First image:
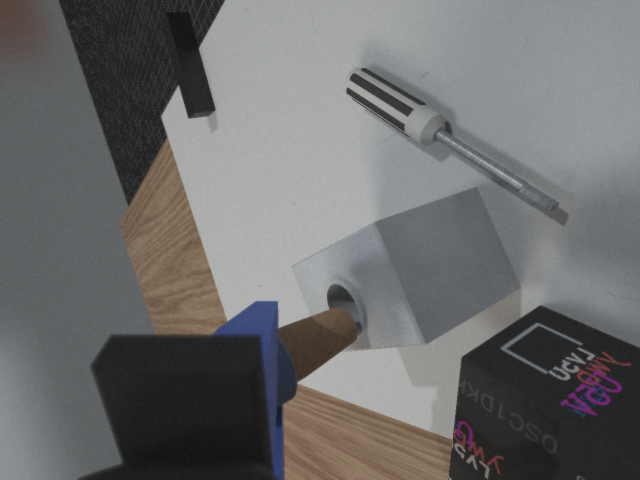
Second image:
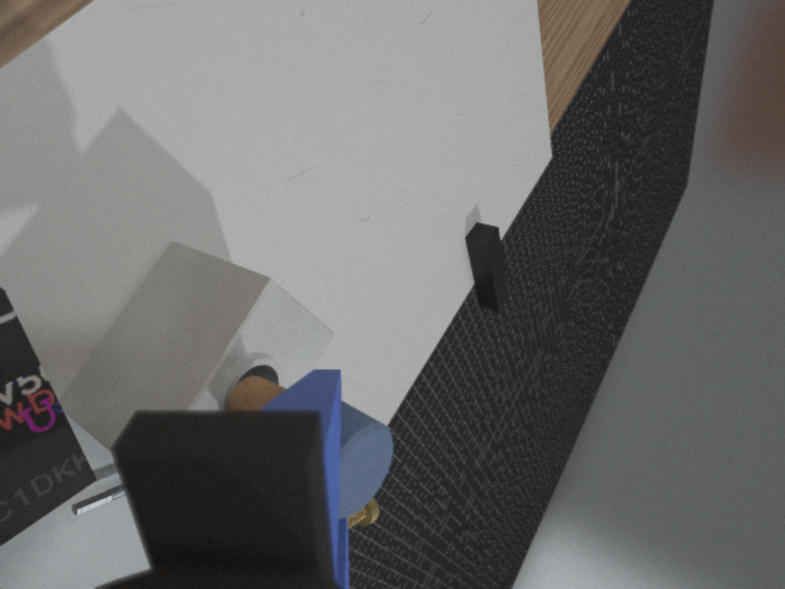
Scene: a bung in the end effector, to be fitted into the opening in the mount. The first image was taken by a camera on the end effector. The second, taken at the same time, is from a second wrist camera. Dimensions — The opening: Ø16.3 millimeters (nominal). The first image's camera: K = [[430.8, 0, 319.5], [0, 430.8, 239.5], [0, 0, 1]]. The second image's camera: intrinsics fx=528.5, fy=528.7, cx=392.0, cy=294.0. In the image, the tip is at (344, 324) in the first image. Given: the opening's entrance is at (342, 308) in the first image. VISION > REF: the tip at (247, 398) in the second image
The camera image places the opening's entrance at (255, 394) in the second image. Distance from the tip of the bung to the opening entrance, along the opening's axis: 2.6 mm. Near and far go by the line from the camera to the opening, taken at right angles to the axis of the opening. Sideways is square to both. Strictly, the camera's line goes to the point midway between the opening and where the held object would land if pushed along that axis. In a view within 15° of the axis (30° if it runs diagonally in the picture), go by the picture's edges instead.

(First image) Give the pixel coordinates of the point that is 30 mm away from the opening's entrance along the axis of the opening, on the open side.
(258, 347)
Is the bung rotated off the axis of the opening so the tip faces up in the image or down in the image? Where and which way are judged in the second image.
Up
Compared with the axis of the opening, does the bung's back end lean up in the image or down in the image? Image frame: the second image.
Down
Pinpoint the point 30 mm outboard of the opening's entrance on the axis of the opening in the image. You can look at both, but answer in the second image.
(340, 442)
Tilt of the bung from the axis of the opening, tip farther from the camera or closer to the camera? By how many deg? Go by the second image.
1 degree farther
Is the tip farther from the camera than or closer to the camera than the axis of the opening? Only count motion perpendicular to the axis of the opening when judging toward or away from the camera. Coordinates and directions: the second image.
Closer
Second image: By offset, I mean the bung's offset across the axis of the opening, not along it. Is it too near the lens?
Yes
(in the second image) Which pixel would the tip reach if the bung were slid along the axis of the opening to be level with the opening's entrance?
(241, 394)
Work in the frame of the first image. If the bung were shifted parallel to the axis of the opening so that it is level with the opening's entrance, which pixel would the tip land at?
(350, 321)
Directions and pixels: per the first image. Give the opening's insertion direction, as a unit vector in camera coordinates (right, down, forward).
[0.81, -0.28, 0.52]
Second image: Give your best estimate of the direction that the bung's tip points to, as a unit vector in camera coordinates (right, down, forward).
[-0.77, -0.29, 0.56]
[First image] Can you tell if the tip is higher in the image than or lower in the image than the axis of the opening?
Lower
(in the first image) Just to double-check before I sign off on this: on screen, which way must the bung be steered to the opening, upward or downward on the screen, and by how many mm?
Upward, 4.7 mm
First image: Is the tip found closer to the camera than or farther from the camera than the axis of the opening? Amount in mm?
1.1 mm closer
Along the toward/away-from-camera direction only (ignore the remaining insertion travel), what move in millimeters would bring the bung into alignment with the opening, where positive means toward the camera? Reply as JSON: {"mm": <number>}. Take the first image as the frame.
{"mm": -1.1}
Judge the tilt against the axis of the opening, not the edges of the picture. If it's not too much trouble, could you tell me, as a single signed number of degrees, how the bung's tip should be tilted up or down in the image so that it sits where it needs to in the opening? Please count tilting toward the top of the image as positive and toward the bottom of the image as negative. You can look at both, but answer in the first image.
-2°
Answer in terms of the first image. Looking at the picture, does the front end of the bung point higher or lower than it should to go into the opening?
higher
